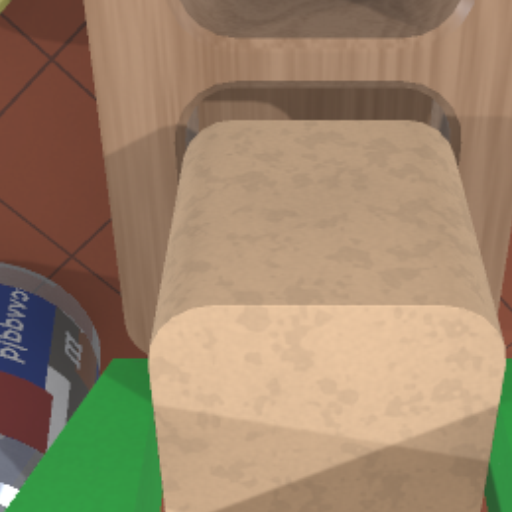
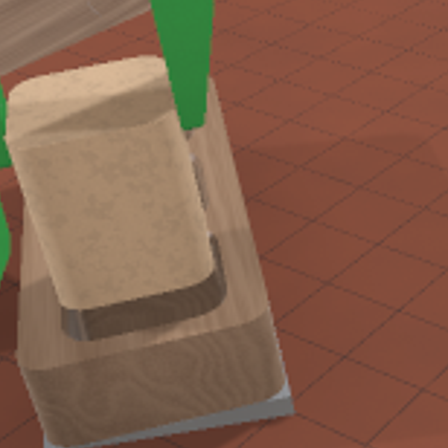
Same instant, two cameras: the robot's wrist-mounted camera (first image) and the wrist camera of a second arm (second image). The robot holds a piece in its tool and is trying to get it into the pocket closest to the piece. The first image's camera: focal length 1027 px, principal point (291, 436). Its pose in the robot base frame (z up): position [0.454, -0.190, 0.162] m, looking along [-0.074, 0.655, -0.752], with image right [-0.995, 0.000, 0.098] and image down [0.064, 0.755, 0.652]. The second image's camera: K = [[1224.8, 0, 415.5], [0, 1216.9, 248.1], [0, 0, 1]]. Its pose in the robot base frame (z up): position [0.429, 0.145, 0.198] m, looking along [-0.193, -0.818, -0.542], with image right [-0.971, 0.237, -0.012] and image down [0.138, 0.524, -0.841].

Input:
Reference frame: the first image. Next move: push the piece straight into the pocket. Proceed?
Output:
Yes. It's lined up and straight, so slide it straight in.
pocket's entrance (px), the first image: (316, 215)
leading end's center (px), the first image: (317, 243)
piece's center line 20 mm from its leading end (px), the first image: (320, 324)
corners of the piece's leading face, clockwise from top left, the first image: (178, 119), (461, 119), (435, 349), (195, 349)
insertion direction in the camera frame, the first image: [0.00, -0.66, 0.76]
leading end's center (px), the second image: (134, 256)
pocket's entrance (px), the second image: (142, 282)
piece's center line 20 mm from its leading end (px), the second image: (114, 187)
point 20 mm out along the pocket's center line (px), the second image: (123, 214)
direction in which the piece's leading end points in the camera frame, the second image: [0.11, 0.82, 0.56]
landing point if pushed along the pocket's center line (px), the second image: (142, 282)
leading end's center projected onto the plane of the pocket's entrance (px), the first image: (316, 216)
